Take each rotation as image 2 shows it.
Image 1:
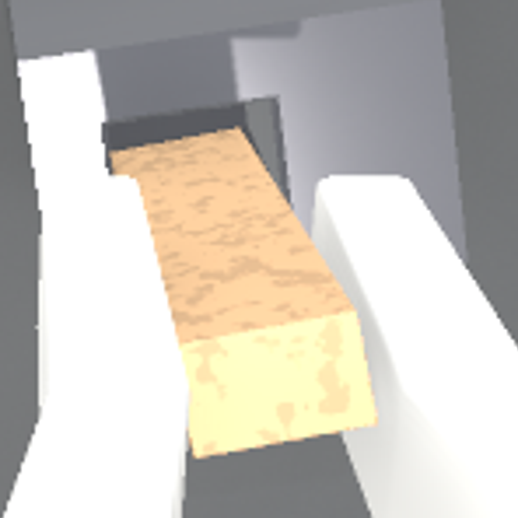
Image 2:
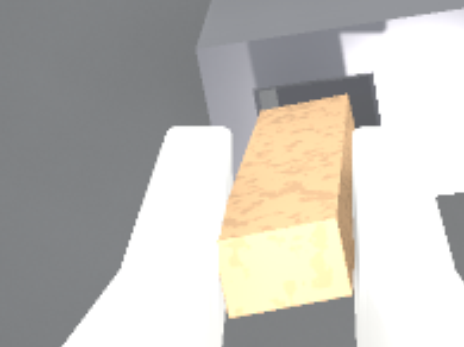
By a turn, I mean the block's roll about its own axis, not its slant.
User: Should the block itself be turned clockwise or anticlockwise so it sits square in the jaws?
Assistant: clockwise
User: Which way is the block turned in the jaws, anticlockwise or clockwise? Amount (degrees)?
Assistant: 12.1 degrees anticlockwise
